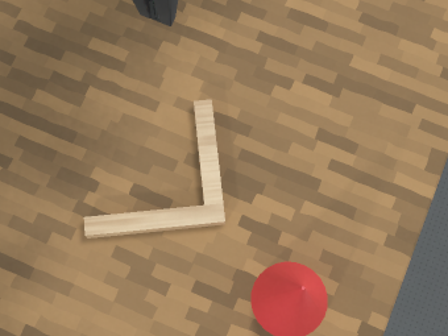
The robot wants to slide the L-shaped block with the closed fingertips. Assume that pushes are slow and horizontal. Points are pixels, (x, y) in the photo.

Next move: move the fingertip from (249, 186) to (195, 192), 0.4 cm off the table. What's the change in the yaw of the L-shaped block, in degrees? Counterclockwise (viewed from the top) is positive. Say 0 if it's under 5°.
0
